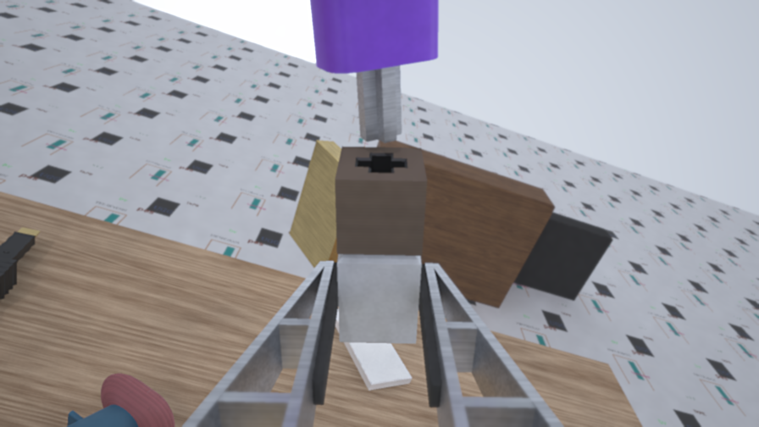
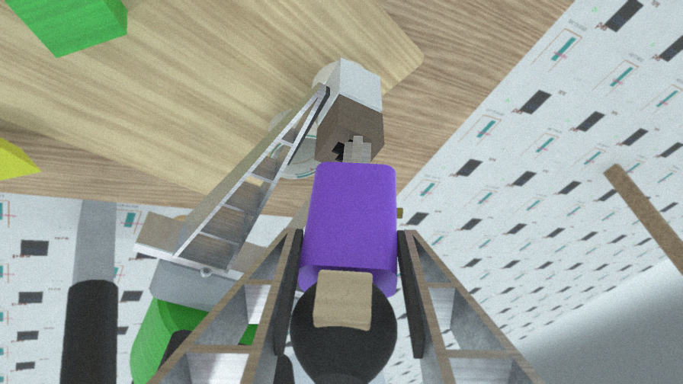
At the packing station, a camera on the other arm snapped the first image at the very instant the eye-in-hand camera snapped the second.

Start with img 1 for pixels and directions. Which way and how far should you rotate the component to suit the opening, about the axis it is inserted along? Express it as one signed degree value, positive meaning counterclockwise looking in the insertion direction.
-28°

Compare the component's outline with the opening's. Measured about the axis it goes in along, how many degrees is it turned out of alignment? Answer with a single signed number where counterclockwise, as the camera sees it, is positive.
+28 degrees

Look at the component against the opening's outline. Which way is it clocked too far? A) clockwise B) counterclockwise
B

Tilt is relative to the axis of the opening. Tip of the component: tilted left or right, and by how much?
Right by 3°

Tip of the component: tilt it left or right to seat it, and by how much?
Left by 3°

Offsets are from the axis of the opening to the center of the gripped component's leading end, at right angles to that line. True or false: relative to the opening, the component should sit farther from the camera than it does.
False

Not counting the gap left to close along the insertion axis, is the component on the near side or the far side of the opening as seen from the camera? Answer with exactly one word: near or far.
far
